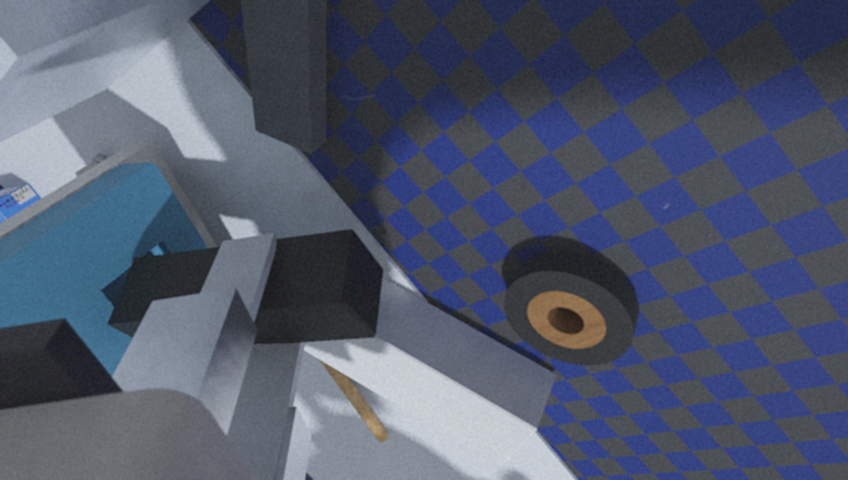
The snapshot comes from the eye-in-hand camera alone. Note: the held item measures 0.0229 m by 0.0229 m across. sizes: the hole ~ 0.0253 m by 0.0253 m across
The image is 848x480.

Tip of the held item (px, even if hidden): [145, 306]
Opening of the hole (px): [155, 293]
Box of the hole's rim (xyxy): [101, 241, 200, 346]
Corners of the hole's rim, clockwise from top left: [101, 290], [163, 241], [200, 295], [146, 346]
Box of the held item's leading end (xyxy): [108, 261, 177, 349]
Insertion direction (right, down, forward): [-0.85, -0.04, 0.52]
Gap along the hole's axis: 5 mm
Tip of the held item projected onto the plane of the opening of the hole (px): [136, 304]
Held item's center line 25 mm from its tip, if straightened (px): [194, 315]
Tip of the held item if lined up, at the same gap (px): [163, 294]
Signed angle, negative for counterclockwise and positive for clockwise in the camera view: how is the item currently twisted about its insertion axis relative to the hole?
-21°
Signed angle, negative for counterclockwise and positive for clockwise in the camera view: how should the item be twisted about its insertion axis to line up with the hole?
21°
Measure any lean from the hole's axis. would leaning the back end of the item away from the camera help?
no
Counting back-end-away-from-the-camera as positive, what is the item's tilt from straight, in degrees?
12 degrees
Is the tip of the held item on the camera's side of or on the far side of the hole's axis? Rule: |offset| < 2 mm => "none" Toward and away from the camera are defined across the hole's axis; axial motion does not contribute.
Camera's side
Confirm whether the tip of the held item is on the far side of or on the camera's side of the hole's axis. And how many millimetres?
5 mm to the camera's side
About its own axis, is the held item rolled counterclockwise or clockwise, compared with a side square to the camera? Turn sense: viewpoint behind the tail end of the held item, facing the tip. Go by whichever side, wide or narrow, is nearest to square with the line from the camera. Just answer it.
Clockwise
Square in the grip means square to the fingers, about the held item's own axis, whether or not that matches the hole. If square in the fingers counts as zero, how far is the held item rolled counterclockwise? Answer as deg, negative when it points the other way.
20
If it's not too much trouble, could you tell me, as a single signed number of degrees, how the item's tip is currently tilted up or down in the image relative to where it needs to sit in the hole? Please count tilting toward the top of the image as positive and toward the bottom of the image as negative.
-12°
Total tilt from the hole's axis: 17 degrees
